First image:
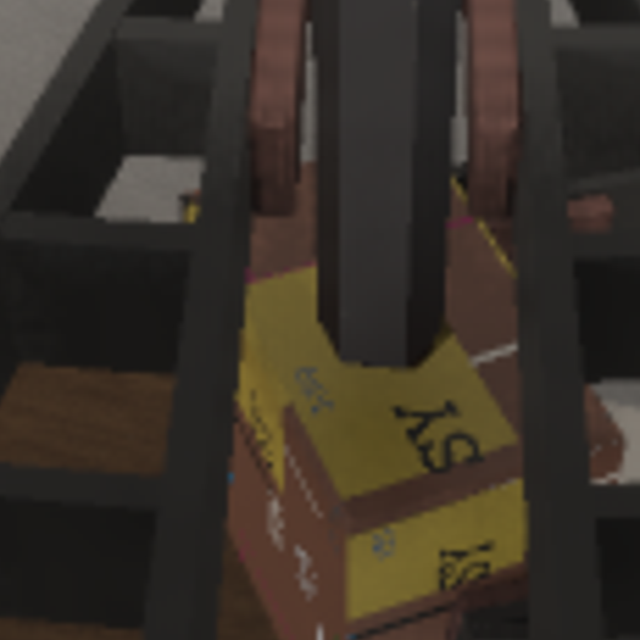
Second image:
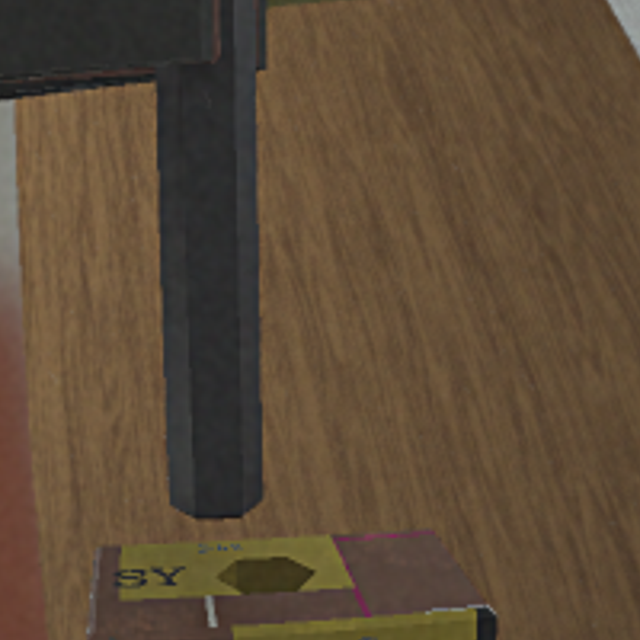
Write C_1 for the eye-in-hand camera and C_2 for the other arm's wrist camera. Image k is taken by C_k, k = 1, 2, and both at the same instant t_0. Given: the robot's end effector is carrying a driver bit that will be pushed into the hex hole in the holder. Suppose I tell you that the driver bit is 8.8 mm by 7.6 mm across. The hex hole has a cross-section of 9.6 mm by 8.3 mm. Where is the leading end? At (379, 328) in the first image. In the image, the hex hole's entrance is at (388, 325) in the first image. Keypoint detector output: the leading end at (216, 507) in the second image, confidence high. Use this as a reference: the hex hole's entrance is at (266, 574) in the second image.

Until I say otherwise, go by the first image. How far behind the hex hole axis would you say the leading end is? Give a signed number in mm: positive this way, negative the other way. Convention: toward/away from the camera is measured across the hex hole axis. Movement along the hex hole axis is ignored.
-4.9

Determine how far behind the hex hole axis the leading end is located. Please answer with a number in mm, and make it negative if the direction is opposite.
-4.9
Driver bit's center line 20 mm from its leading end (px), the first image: (383, 147)
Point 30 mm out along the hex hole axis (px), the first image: (397, 50)
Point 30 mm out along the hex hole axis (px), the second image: (261, 252)
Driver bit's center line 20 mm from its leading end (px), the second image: (210, 294)
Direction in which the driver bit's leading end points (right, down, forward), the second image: [0.01, 0.98, 0.20]
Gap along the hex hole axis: 6.0 mm
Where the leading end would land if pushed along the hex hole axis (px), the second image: (218, 566)
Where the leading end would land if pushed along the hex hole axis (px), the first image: (378, 376)
